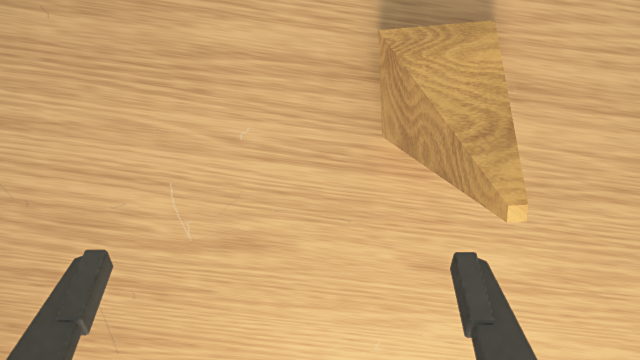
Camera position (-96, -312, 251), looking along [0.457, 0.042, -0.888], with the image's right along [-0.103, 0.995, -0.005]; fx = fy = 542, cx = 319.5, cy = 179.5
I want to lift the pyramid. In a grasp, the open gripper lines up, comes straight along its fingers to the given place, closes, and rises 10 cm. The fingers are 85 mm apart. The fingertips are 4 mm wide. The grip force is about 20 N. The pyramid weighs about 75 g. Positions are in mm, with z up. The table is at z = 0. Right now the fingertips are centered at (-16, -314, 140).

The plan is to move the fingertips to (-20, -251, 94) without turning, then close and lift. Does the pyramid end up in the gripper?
Yes.

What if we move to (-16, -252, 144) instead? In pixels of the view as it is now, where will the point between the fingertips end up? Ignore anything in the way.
(531, 290)

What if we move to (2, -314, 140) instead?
(276, 312)

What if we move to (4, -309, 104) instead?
(300, 243)

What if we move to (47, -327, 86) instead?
(245, 306)

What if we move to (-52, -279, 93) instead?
(418, 78)

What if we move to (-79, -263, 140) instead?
(555, 20)
